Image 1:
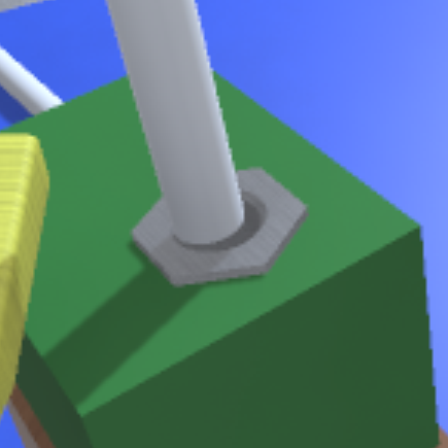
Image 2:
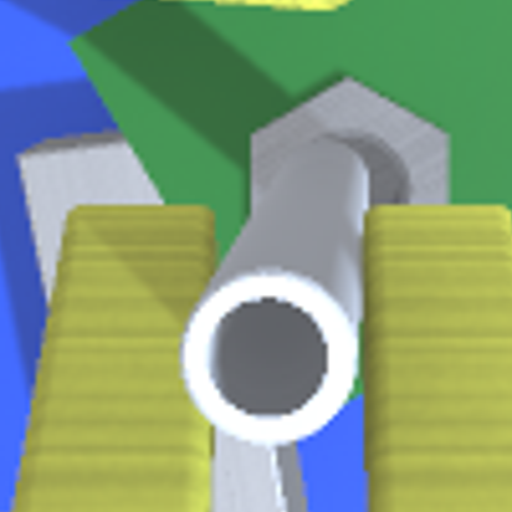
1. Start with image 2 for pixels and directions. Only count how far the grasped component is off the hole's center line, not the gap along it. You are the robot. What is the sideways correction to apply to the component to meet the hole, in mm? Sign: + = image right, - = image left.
+3 mm
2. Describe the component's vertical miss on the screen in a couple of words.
Too far up
